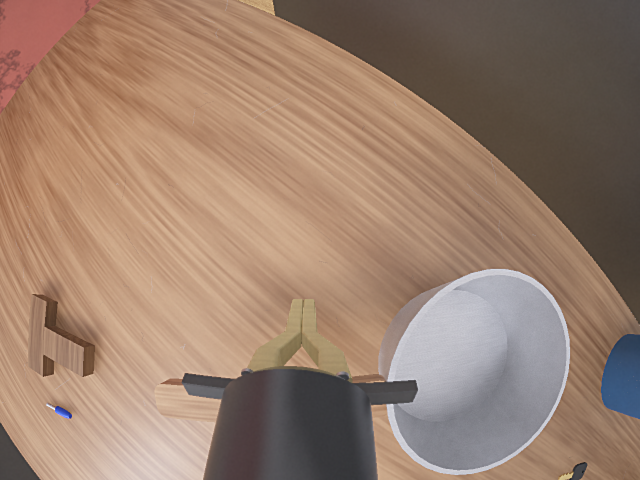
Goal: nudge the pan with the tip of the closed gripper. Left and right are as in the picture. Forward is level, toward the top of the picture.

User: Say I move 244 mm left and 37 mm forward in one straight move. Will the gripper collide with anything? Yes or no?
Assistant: No
